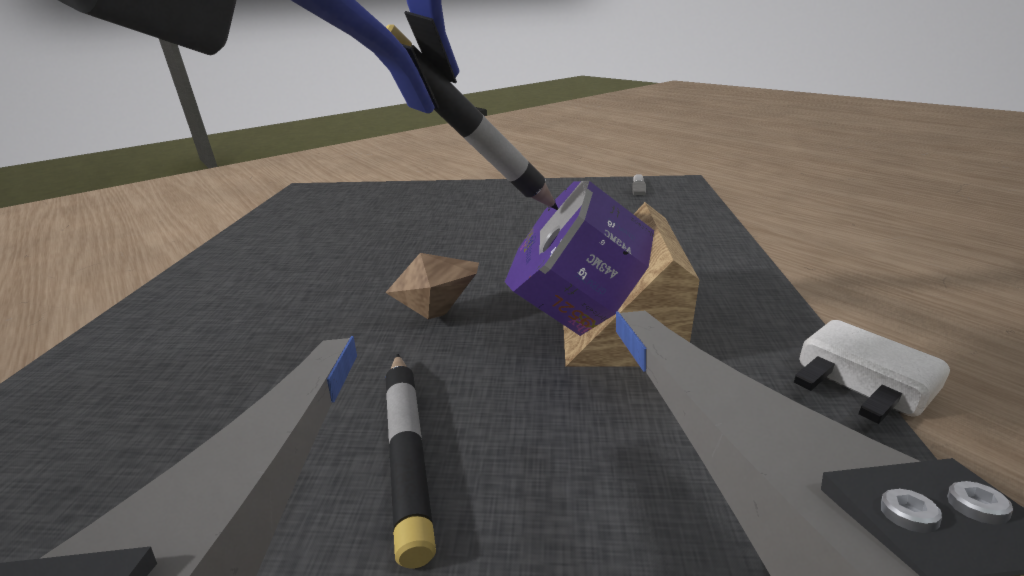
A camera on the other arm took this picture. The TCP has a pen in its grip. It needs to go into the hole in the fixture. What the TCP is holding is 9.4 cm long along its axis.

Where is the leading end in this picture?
(557, 209)
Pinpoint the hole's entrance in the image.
(550, 239)
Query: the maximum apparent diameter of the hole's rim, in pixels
29
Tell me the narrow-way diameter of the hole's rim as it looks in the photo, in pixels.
7
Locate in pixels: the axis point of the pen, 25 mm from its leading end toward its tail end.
(519, 171)
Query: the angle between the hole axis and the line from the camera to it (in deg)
75
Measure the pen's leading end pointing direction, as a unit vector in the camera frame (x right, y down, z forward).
[0.65, 0.50, 0.57]
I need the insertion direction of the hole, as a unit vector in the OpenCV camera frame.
[0.81, 0.54, 0.25]
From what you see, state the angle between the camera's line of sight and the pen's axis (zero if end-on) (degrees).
57
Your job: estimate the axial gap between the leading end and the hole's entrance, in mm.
2
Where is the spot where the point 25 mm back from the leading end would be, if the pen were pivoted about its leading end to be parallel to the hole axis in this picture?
(509, 174)
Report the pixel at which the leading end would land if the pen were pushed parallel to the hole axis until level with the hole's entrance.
(560, 211)
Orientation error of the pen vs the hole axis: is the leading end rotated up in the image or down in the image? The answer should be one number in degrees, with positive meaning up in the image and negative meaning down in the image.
-6
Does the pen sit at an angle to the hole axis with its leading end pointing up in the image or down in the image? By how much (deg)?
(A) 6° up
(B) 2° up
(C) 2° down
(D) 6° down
D
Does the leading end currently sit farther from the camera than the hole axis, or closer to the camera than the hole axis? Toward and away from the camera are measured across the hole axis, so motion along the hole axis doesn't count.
Farther
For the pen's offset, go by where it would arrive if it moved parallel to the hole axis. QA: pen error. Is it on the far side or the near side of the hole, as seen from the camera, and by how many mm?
Far side, 13 mm
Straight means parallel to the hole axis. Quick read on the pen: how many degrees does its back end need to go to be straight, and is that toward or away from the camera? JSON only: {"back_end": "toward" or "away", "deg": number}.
{"back_end": "away", "deg": 20}
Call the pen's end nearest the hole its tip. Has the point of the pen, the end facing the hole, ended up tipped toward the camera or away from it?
Away from it
